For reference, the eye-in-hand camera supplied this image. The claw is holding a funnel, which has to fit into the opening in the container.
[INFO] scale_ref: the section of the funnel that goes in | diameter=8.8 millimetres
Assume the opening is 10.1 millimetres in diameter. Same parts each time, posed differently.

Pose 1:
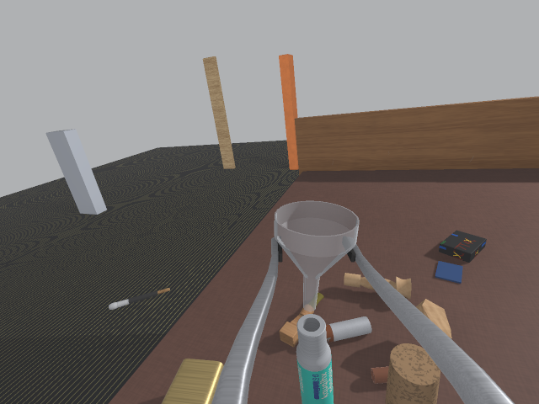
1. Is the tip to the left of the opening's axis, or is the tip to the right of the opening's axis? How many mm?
Left, 0.2 mm

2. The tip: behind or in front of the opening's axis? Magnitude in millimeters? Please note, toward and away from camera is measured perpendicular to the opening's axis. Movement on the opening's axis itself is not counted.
Behind, 2.0 mm

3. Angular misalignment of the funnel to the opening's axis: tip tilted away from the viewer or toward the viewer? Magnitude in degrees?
Toward, 0.9°

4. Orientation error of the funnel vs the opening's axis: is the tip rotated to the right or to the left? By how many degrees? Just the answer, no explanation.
Left, 6.9°

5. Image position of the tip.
(309, 307)

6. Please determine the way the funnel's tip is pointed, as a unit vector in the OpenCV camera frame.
[0.00, 0.93, 0.37]

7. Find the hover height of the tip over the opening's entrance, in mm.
11.1 mm

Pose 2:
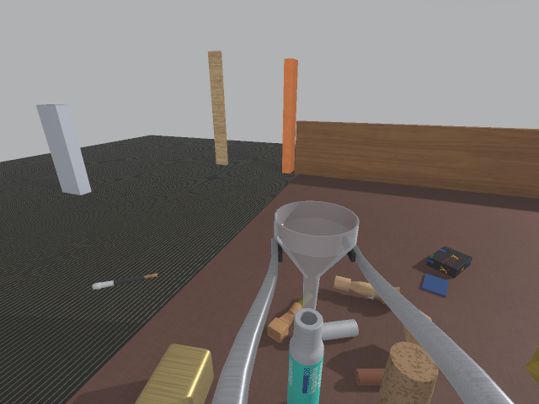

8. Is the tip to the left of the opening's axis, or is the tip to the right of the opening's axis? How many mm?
0.0 mm

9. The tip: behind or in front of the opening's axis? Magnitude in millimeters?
0.0 mm

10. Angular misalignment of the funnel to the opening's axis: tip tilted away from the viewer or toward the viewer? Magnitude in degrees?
0.0°

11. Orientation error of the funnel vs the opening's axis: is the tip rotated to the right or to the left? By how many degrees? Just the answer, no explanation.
0.0°

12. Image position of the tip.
(309, 307)

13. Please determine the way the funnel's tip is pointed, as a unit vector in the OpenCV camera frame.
[0.00, 0.93, 0.37]

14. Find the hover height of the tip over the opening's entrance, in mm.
8.1 mm

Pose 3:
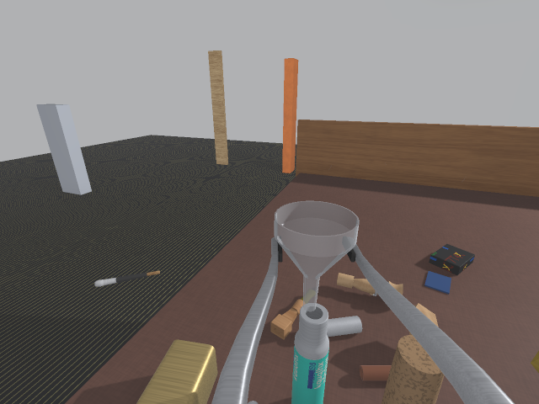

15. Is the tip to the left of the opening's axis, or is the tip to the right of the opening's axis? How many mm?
Left, 2.9 mm

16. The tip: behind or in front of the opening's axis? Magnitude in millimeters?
In front, 1.4 mm

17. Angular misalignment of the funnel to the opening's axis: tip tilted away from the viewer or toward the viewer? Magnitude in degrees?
0.0°

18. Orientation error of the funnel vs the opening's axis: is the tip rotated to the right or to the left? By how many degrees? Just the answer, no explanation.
0.0°

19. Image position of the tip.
(309, 307)

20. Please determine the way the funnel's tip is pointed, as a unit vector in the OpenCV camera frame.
[0.00, 0.93, 0.37]

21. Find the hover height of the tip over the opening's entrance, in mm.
4.8 mm

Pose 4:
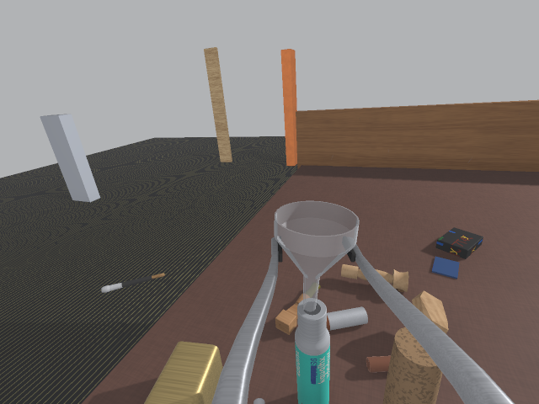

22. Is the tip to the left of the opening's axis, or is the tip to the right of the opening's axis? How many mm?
Left, 1.3 mm

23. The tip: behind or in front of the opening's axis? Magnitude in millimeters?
Behind, 0.3 mm

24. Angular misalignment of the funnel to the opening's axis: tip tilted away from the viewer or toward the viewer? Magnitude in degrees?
Toward, 1.7°

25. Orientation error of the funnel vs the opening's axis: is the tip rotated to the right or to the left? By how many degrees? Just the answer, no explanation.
Left, 4.1°

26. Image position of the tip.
(309, 307)

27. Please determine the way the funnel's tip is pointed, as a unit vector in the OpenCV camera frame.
[0.00, 0.93, 0.37]

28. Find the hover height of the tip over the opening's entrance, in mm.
0.4 mm

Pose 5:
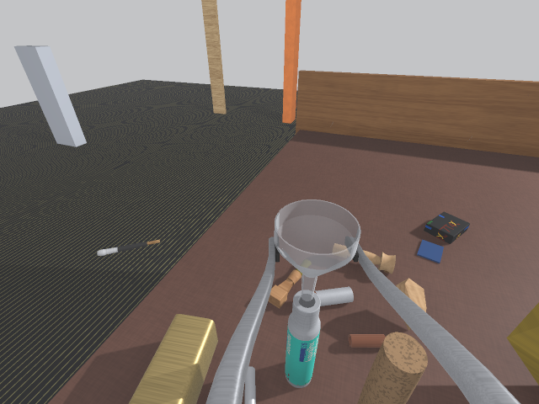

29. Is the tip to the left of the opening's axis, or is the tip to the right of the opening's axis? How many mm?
Left, 0.2 mm

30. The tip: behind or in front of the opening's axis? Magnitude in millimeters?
Behind, 1.3 mm

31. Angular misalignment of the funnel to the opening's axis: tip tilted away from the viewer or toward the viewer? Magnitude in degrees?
Away, 2.7°

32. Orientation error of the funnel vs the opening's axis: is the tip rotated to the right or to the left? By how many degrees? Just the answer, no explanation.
Left, 0.7°

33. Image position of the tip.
(306, 296)

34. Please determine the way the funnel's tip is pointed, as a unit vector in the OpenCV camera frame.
[0.00, 0.81, 0.58]

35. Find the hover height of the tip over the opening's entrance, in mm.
2.3 mm

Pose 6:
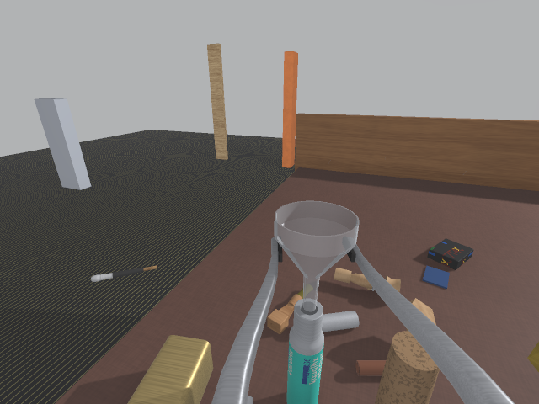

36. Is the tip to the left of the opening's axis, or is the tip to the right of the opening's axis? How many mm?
Right, 0.3 mm

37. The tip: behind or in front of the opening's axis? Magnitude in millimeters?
In front, 0.1 mm

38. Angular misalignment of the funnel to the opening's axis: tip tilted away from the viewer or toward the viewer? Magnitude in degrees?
Toward, 1.1°

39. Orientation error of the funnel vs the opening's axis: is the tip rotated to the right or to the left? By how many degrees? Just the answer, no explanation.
Right, 0.1°

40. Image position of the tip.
(309, 307)

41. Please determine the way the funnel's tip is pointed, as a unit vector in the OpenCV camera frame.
[0.00, 0.93, 0.37]

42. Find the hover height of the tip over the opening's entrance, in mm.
1.0 mm

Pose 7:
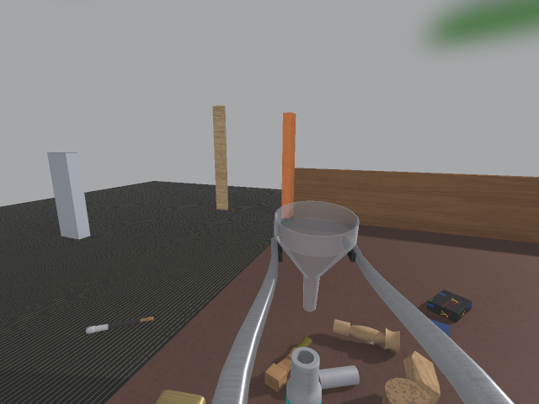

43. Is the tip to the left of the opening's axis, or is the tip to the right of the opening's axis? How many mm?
Right, 1.2 mm

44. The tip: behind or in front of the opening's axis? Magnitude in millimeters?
Behind, 3.6 mm

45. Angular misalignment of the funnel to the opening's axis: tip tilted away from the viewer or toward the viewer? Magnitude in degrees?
Away, 9.6°

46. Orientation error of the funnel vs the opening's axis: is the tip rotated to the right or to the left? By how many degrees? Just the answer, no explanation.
Left, 1.3°

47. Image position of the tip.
(309, 307)

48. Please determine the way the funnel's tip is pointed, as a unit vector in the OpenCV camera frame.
[0.00, 0.93, 0.37]

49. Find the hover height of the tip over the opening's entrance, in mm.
30.1 mm

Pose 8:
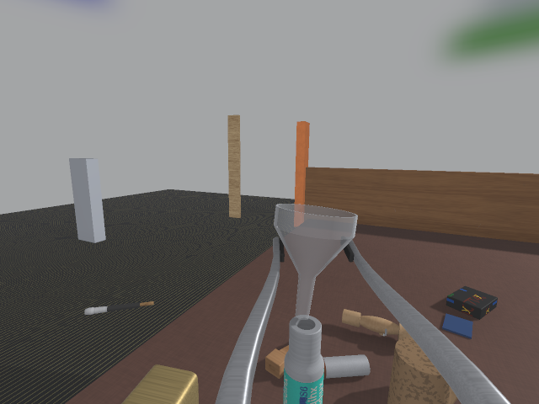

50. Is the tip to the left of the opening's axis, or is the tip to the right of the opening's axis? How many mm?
Left, 2.0 mm

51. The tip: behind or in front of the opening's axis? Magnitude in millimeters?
Behind, 2.7 mm

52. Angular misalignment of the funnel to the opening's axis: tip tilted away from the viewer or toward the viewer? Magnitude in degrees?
Toward, 4.9°

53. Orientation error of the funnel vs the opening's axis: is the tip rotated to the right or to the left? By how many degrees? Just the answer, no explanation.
Left, 5.1°

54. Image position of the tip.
(301, 316)

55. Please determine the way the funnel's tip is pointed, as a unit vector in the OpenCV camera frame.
[-0.11, 0.99, 0.10]

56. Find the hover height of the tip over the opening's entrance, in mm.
2.2 mm
